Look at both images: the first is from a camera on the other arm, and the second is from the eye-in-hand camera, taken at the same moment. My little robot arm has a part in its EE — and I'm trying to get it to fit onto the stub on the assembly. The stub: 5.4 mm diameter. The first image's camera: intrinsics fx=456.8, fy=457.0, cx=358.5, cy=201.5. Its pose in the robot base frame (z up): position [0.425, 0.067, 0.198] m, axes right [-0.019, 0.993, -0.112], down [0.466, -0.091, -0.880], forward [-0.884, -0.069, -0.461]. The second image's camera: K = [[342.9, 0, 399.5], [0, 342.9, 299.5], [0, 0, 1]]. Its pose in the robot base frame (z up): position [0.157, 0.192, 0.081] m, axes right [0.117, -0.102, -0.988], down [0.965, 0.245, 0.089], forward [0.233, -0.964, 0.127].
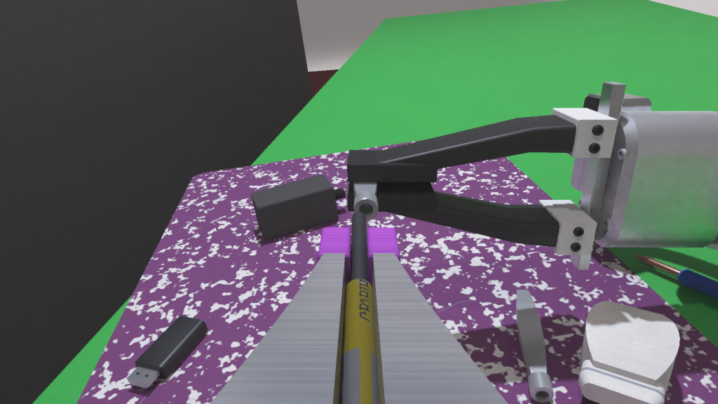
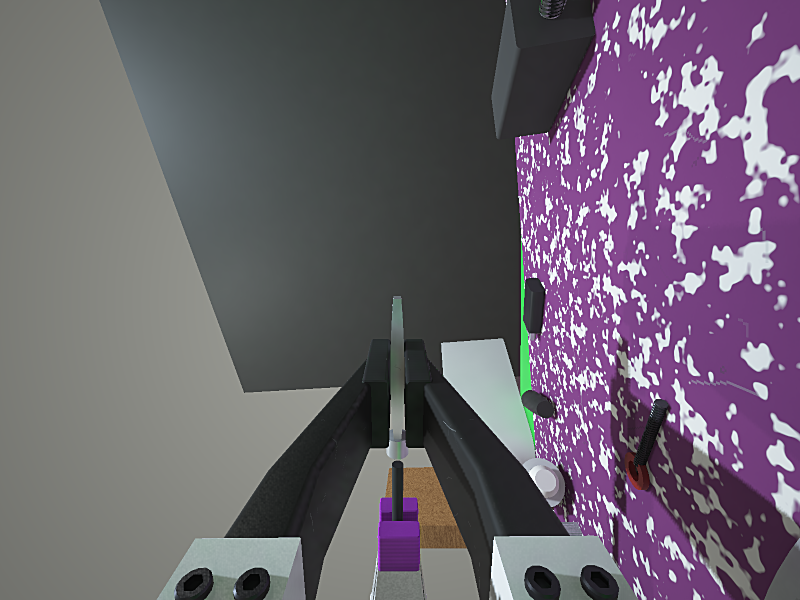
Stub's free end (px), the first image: (359, 218)
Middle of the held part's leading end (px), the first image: (366, 209)
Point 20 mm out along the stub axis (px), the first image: (359, 199)
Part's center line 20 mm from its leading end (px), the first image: (365, 193)
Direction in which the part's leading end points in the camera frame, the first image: [0.00, 0.36, -0.93]
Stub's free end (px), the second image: (397, 464)
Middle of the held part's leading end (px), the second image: (397, 452)
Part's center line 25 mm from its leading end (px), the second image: (397, 403)
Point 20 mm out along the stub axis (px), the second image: (397, 426)
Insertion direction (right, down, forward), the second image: [0.00, 0.98, 0.22]
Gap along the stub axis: 8 mm
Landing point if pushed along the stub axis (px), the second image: (397, 468)
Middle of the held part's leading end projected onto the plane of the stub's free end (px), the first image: (366, 217)
